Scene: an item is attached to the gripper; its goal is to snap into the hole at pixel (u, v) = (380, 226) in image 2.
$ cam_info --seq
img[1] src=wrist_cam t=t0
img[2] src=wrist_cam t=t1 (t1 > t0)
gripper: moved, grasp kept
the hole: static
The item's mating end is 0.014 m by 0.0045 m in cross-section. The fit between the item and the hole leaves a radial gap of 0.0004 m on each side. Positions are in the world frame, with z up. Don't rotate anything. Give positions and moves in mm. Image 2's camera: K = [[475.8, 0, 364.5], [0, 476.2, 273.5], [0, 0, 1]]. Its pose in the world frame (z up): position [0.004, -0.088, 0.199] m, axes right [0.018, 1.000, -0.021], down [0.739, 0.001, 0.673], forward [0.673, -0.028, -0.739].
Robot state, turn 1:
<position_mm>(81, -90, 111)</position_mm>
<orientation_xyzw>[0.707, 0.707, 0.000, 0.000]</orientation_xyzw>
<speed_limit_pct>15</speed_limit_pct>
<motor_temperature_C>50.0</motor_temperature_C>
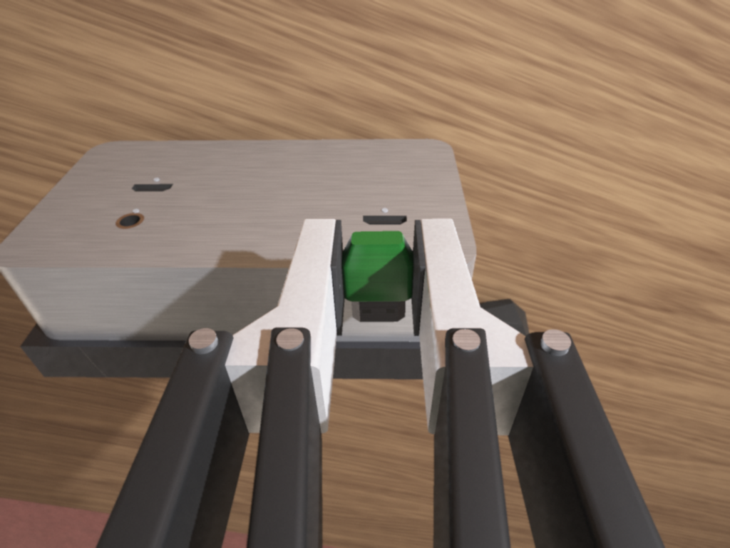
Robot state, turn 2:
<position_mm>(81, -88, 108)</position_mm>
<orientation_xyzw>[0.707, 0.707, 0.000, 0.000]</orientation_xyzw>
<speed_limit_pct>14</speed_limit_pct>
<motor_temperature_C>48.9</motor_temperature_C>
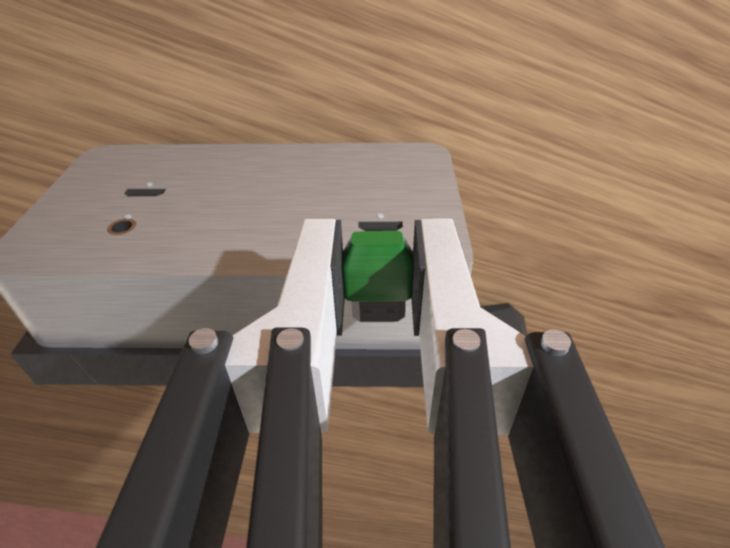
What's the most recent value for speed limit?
14%
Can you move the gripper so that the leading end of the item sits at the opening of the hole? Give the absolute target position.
(81, -87, 67)
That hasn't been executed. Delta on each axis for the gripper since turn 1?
(0, 2, -3)
